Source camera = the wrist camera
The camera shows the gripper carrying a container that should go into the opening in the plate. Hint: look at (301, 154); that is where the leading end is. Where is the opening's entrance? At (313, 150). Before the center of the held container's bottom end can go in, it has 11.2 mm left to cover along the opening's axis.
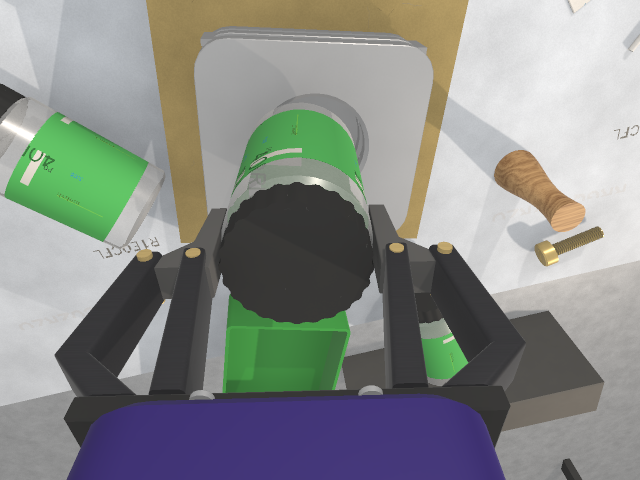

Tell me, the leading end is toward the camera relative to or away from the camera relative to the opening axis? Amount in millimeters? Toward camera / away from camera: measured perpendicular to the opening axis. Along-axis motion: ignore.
4.4 mm toward
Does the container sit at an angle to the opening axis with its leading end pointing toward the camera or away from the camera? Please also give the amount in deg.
1.2° away
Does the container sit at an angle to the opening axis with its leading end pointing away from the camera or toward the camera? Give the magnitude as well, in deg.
1.2° away
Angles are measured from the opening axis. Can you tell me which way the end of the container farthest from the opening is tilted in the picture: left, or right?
Left
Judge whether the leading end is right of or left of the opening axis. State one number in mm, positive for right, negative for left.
-6.5
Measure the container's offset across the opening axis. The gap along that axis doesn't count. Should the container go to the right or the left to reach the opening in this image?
The right
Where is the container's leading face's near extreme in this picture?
(289, 106)
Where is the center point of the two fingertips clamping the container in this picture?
(298, 220)
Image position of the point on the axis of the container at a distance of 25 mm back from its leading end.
(300, 177)
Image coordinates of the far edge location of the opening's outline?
(323, 195)
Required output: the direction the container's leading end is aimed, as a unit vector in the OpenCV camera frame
[-0.02, -0.56, 0.83]
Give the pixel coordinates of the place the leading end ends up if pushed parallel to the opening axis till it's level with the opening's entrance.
(299, 145)
